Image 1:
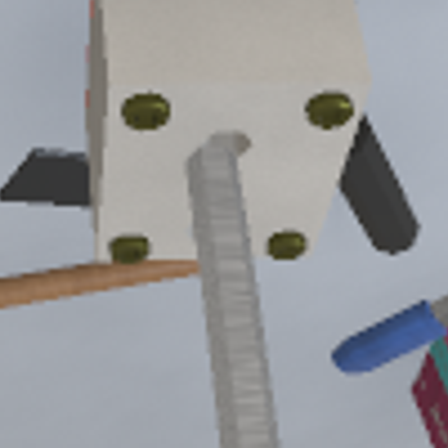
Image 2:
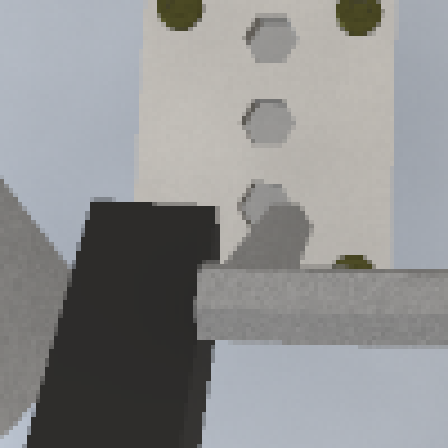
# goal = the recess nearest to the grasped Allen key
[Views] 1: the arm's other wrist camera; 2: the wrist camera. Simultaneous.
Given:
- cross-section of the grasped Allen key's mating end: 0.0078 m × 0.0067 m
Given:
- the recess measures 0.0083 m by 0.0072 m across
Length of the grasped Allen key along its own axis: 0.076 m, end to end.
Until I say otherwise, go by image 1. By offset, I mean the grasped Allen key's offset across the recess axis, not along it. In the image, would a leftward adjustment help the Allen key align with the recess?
No
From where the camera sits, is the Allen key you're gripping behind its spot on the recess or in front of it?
In front
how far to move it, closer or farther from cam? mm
farther, 3.3 mm
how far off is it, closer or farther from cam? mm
closer, 3.3 mm
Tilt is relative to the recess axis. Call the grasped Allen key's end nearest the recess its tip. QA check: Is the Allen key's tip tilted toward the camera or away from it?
The tip is tilted 5.8° away from the camera.
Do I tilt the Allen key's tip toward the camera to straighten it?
Yes.
